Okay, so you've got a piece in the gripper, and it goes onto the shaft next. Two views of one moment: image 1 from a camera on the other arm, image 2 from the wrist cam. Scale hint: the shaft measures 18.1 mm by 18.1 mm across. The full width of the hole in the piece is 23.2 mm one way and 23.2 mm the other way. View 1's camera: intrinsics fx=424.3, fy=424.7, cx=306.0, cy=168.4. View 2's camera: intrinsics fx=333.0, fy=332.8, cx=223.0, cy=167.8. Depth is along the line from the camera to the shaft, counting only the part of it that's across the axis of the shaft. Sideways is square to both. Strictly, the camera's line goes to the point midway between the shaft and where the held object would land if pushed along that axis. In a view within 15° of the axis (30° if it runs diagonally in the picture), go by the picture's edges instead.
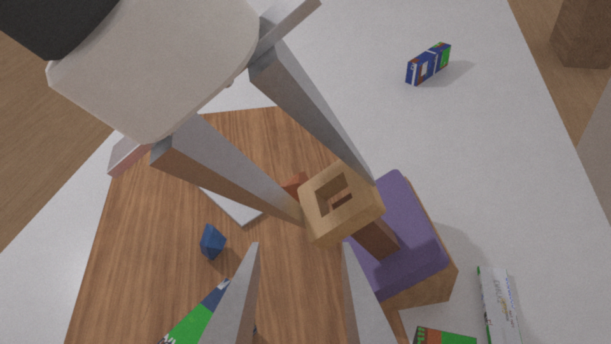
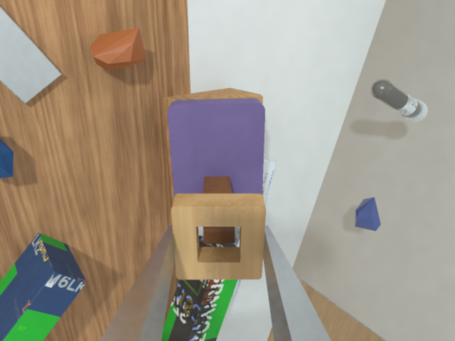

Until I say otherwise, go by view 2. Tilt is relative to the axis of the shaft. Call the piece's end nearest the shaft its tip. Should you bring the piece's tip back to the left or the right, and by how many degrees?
The left, 2.5°
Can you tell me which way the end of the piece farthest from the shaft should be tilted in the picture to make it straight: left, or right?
Right
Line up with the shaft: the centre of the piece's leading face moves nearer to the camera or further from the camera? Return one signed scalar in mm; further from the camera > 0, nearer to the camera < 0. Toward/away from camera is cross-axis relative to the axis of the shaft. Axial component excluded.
1.2
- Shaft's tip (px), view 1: (346, 207)
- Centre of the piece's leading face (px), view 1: (344, 204)
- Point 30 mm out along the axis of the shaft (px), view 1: (320, 181)
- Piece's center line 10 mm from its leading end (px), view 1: (335, 196)
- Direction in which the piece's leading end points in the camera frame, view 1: [0.60, 0.52, 0.61]
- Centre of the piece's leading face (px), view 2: (219, 230)
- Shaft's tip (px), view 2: (219, 230)
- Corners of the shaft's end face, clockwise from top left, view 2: (202, 217), (235, 215), (235, 242), (203, 244)
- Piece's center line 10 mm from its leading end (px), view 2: (218, 241)
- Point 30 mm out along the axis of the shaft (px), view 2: (221, 264)
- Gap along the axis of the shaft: 1.7 mm
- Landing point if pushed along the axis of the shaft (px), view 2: (219, 228)
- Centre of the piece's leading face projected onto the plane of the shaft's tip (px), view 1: (345, 205)
